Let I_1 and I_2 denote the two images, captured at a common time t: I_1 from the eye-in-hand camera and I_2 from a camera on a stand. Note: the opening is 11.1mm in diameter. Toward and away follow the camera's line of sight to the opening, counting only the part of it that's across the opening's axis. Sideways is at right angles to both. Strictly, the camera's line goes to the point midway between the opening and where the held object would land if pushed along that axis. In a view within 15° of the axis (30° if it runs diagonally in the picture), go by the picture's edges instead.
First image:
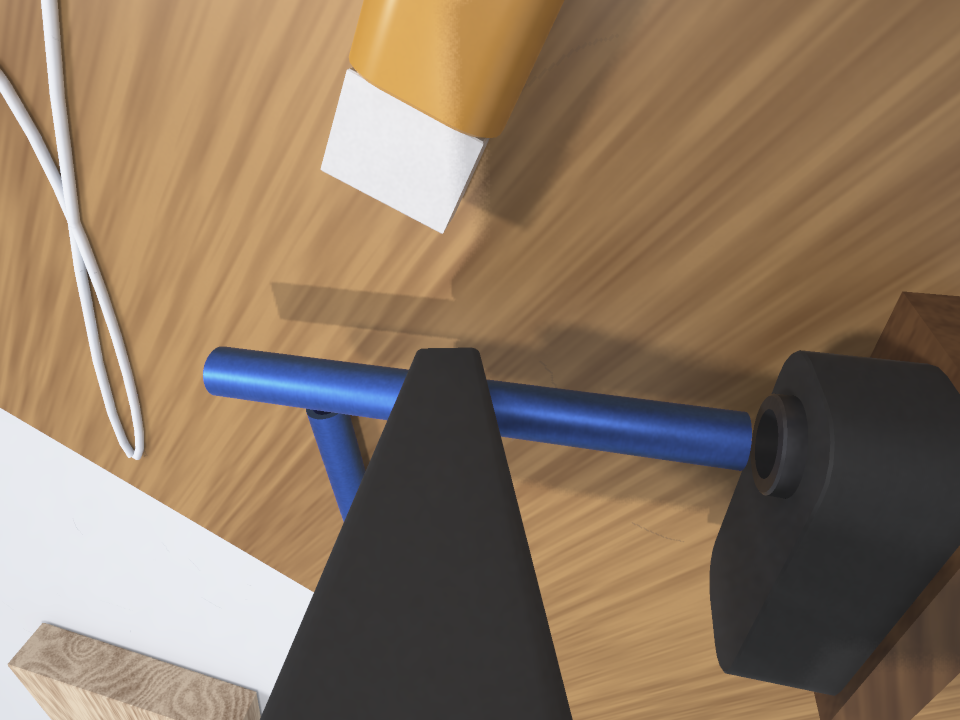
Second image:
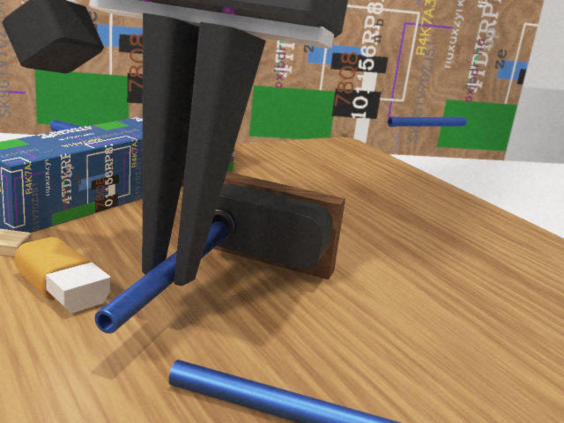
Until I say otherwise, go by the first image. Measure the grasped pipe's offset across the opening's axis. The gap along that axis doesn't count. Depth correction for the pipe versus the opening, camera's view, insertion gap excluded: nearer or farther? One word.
nearer
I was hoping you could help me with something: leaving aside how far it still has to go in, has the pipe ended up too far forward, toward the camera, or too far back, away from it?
back
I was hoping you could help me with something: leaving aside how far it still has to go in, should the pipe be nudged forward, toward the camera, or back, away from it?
forward
